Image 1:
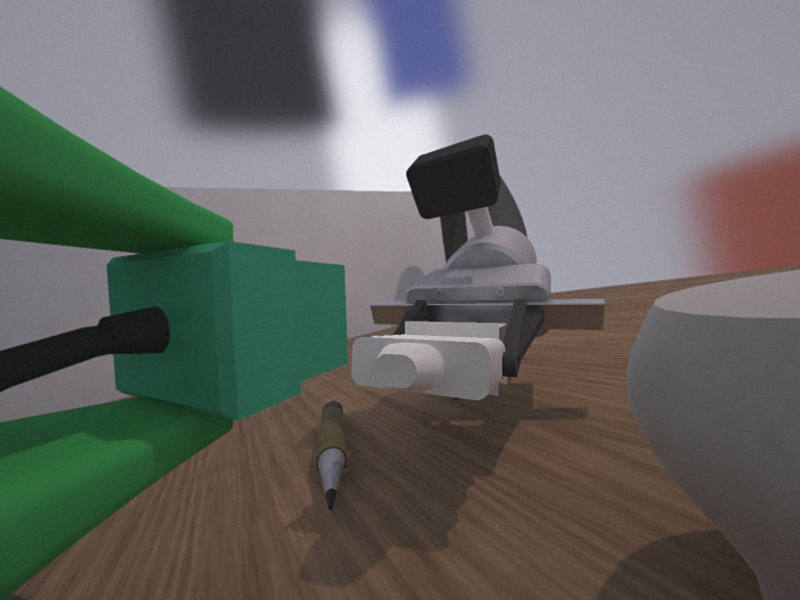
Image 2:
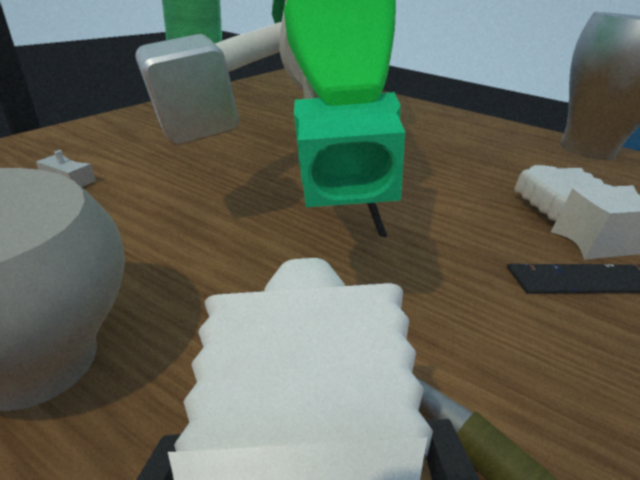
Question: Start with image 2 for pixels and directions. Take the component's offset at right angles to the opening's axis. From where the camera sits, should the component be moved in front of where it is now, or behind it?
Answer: in front
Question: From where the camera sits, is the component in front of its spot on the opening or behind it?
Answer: behind
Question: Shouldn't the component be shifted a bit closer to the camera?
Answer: Yes
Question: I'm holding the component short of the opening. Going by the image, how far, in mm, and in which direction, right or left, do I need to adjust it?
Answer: 15.3 mm, right
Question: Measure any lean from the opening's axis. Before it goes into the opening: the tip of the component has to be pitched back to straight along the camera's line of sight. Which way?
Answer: Away from the lens
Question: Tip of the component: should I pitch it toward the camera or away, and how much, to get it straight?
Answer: Away, 7.1°
